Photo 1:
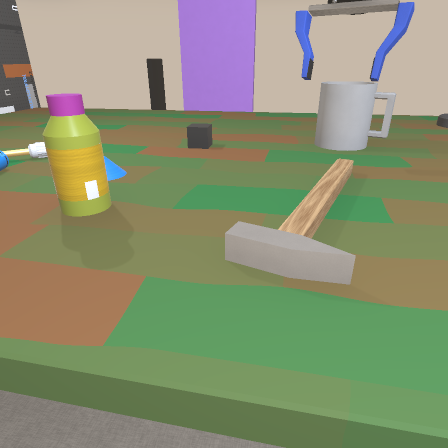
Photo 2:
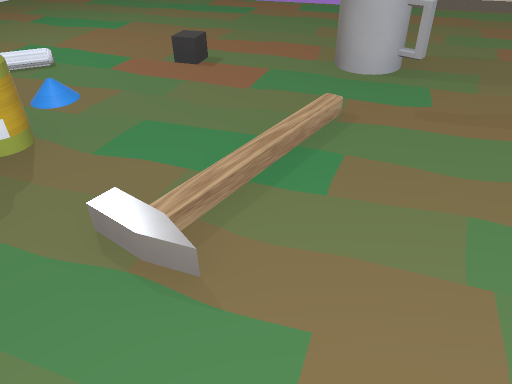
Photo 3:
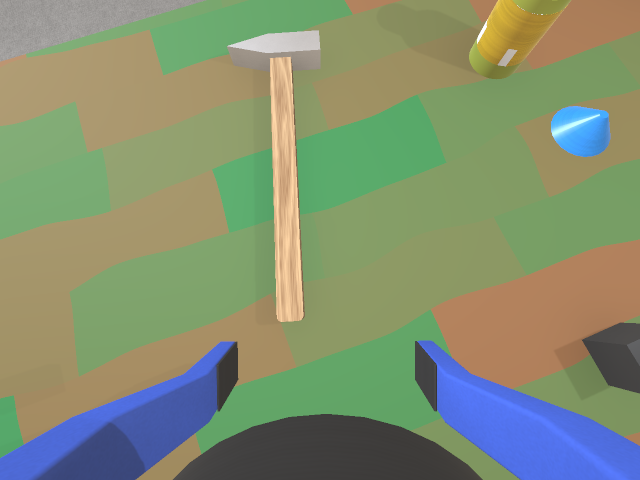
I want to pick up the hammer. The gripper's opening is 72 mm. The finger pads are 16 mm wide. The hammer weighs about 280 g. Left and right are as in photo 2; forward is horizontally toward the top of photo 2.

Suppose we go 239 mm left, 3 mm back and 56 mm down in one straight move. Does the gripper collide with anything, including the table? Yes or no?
No
